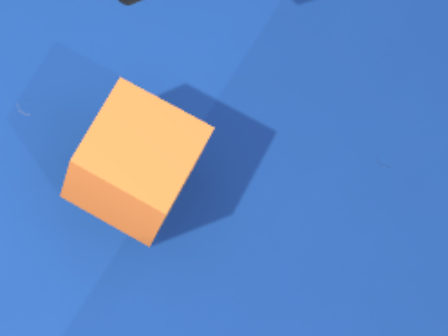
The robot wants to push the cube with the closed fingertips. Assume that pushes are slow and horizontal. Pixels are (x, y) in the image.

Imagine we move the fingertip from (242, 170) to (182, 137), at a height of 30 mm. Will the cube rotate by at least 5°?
Yes.
